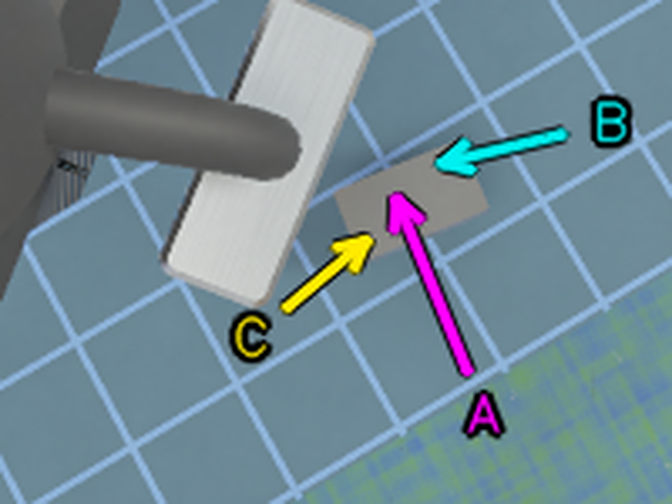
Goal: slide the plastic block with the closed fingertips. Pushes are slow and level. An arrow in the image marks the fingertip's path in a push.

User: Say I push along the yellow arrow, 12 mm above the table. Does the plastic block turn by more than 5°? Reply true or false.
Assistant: false
